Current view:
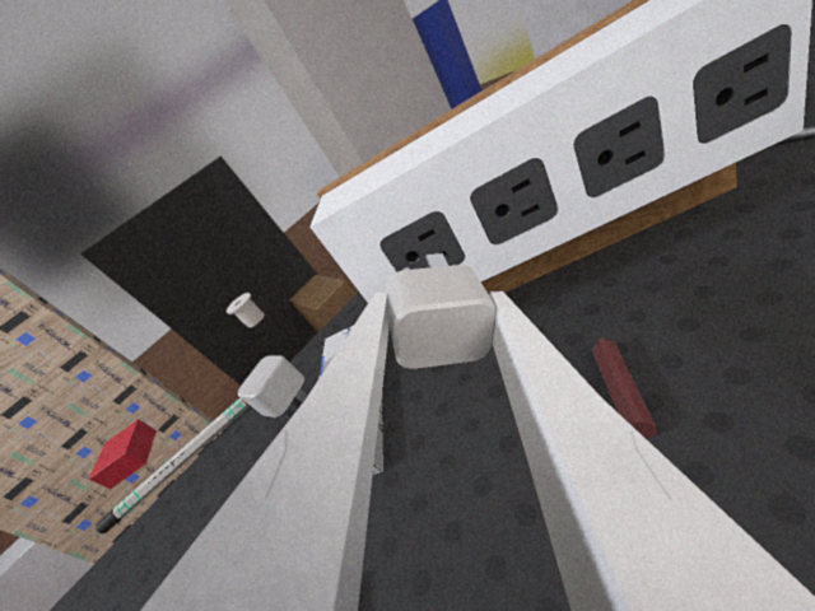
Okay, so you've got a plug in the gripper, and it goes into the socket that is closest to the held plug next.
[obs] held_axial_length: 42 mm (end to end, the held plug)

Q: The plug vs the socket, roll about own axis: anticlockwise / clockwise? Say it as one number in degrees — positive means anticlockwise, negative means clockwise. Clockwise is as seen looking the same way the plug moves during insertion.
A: -28
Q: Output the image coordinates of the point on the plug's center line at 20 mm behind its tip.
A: (431, 298)
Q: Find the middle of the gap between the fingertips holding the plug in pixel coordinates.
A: (438, 308)
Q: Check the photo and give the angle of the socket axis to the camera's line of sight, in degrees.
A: 28
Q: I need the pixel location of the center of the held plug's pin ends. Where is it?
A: (421, 271)
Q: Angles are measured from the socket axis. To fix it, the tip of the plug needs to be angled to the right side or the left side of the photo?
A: It needs to be angled to the right side.
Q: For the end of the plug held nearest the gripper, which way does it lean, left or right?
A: right
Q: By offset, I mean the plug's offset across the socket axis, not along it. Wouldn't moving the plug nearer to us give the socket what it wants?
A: No
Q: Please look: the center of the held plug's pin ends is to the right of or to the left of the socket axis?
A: left
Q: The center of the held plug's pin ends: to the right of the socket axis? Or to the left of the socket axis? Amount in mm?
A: 2.3 mm left
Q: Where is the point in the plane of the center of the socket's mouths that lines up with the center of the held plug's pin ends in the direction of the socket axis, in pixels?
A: (416, 238)
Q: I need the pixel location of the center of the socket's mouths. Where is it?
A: (423, 251)
